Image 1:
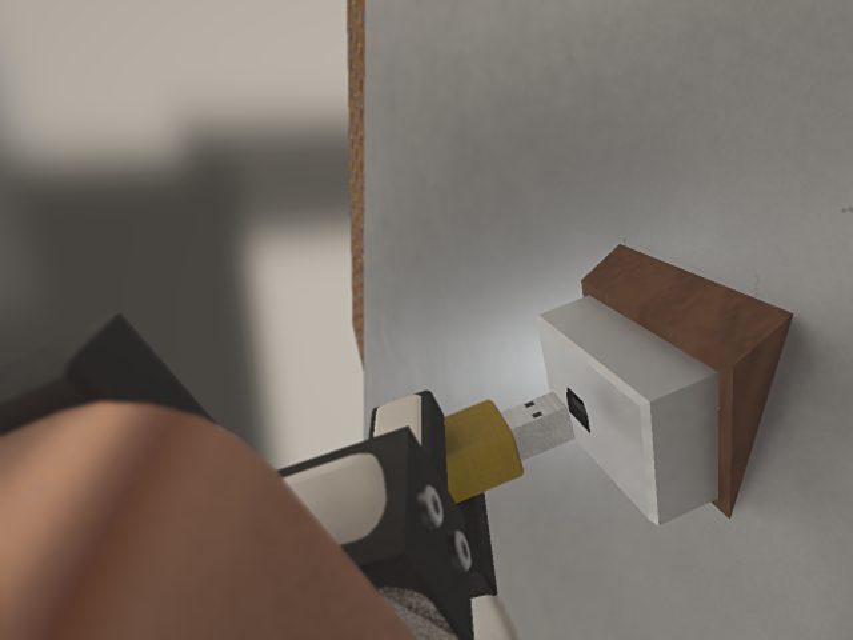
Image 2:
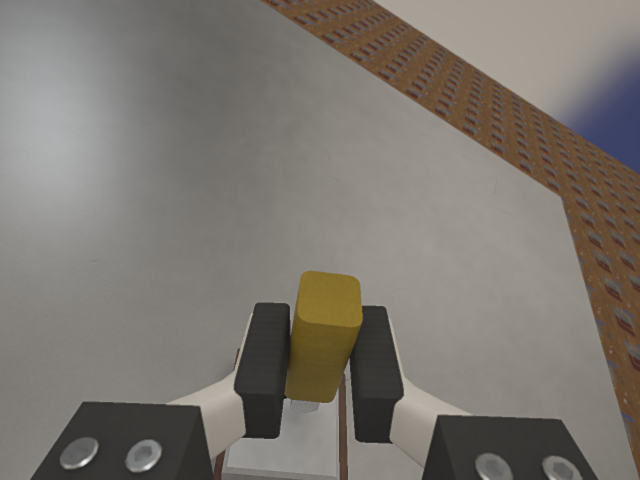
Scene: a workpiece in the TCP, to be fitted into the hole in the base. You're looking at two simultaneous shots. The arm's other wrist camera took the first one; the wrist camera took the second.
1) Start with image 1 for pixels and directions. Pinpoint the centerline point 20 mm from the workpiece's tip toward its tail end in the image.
[470, 450]
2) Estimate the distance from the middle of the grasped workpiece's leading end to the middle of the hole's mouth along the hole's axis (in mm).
6.0 mm
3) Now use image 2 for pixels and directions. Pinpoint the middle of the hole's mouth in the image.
[282, 383]
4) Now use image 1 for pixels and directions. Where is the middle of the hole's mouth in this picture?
[577, 408]
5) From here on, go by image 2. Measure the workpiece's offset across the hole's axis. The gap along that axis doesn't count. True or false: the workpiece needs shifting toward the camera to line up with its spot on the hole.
False
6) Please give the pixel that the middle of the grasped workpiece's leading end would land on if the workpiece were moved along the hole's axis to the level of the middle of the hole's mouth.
[301, 407]
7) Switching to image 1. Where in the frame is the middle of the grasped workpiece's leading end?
[563, 412]
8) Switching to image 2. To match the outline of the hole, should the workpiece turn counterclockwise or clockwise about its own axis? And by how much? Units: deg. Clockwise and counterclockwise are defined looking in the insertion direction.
counterclockwise, 1°
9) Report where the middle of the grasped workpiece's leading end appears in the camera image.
[304, 398]
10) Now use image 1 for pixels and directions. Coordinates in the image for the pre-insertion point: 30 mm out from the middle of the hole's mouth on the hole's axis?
[449, 461]
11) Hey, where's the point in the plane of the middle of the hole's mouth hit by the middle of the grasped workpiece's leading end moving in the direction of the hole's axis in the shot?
[590, 401]
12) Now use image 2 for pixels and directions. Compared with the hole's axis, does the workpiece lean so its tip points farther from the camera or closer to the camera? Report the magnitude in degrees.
closer, 2°
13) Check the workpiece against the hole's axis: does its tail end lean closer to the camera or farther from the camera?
farther
